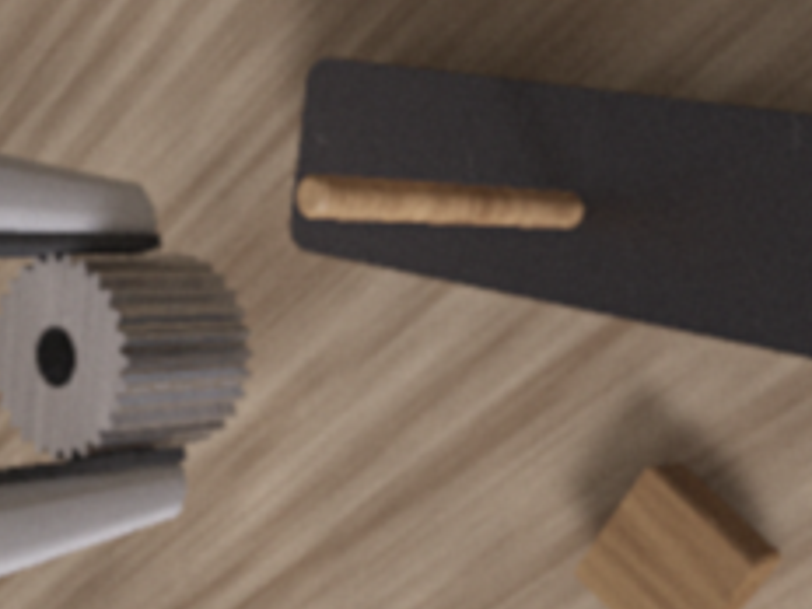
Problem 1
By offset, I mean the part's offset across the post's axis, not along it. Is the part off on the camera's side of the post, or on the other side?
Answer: the camera's side

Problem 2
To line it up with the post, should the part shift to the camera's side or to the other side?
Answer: the other side

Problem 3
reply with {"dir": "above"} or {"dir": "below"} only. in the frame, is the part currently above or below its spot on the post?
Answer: {"dir": "below"}
